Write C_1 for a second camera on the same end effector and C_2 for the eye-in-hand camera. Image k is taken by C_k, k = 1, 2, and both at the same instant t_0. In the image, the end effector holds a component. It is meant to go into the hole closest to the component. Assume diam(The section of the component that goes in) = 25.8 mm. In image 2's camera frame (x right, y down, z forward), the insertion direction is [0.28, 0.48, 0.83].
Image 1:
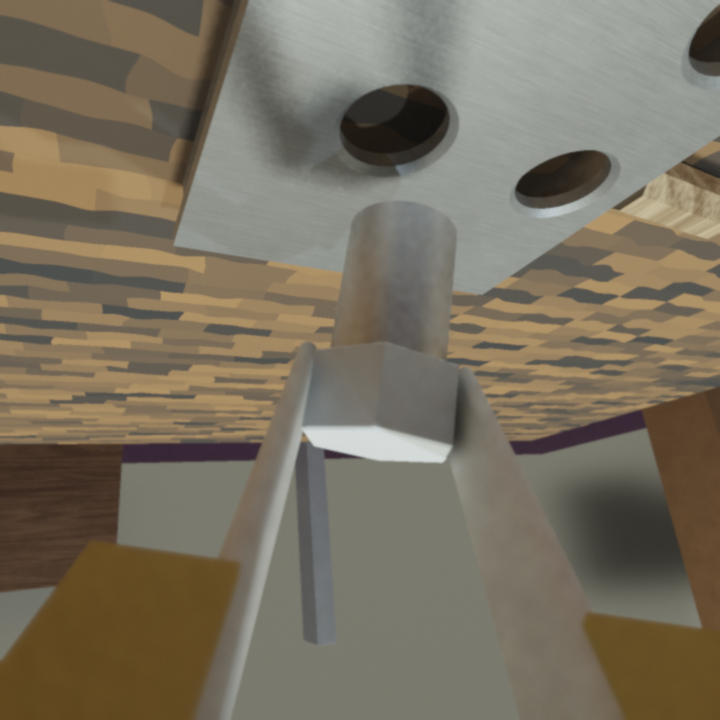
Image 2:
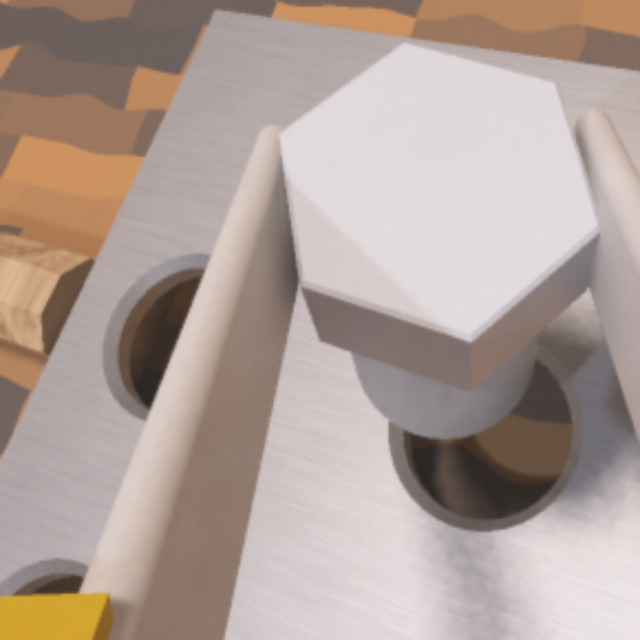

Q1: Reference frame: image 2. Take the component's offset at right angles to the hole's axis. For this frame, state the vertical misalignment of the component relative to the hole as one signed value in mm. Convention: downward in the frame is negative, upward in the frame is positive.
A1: +5.2 mm

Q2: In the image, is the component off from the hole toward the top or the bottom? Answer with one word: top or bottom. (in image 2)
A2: top

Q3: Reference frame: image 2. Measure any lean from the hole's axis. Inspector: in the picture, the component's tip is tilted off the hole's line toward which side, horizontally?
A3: Left

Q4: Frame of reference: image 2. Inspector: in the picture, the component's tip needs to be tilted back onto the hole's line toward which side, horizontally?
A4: Right

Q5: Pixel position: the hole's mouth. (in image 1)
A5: (395, 135)

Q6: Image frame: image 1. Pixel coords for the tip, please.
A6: (403, 234)

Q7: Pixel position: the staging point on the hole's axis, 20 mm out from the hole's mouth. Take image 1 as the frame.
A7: (404, 203)

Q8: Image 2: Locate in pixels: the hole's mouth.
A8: (483, 425)

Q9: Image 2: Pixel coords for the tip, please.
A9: (444, 346)

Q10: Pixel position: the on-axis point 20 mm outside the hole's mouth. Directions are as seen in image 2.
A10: (454, 392)

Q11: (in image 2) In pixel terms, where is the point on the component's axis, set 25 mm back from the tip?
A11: (440, 279)

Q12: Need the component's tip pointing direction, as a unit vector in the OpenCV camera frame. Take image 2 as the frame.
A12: [0.05, 0.52, 0.85]

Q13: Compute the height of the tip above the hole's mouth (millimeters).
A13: 25.0

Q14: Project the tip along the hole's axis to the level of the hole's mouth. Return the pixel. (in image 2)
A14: (481, 392)

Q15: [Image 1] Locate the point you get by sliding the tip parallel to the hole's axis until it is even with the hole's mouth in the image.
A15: (392, 150)

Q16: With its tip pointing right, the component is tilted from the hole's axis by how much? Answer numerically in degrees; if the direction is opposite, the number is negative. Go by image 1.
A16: 13

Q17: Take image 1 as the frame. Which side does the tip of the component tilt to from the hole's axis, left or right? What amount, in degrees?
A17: 13° right
